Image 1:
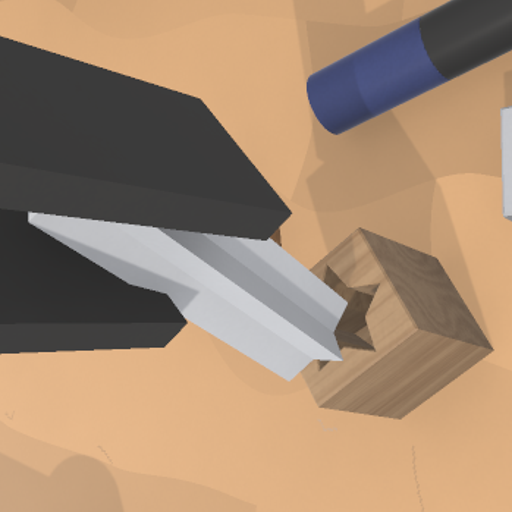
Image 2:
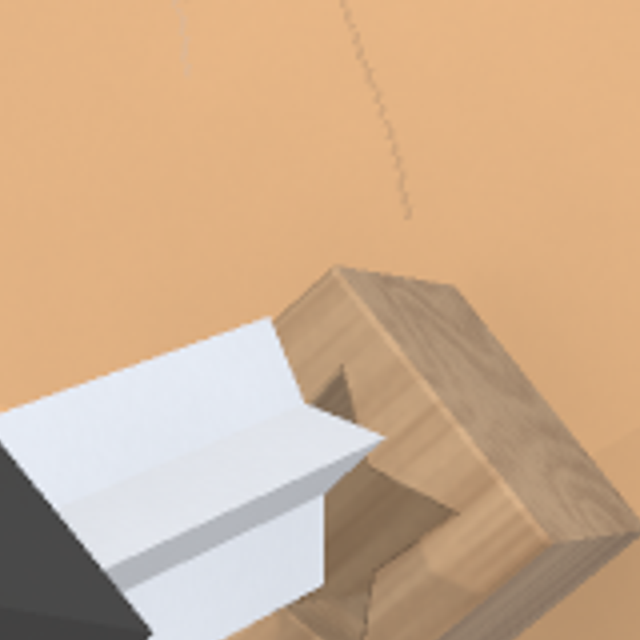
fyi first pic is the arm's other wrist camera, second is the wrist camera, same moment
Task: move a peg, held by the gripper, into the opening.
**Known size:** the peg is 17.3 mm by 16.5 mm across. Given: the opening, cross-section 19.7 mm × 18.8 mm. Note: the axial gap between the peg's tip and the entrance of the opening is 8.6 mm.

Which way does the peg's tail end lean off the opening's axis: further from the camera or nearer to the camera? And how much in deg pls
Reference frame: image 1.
6° nearer
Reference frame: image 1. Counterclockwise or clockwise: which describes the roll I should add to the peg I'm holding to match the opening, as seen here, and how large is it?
Clockwise, 5°.
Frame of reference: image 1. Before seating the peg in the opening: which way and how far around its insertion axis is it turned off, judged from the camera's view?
counterclockwise 5°
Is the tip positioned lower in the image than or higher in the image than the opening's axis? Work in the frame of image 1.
lower
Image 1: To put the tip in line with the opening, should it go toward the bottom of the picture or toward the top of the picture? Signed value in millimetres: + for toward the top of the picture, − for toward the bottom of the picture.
4.4
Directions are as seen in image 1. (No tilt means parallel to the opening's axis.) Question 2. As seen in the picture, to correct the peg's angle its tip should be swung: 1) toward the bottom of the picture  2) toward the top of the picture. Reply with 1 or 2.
2
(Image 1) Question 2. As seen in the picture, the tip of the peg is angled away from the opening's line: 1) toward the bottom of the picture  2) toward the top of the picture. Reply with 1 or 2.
1
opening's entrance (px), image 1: [337, 317]
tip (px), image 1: [308, 334]
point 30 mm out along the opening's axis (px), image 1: [237, 290]
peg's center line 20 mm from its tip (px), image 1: [256, 297]
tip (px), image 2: [260, 457]
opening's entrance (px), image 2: [302, 524]
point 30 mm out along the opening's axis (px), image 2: [144, 537]
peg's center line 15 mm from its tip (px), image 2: [152, 505]
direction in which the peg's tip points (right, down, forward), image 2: [0.50, -0.33, 0.80]
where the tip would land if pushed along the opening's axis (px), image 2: [301, 456]
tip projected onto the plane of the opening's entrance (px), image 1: [334, 341]
